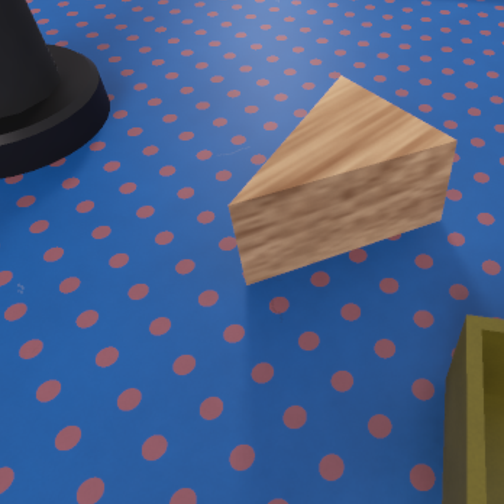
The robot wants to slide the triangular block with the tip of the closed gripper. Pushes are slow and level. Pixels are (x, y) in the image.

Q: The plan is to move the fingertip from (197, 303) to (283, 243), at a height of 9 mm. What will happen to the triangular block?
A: It slides along with almost no turn.
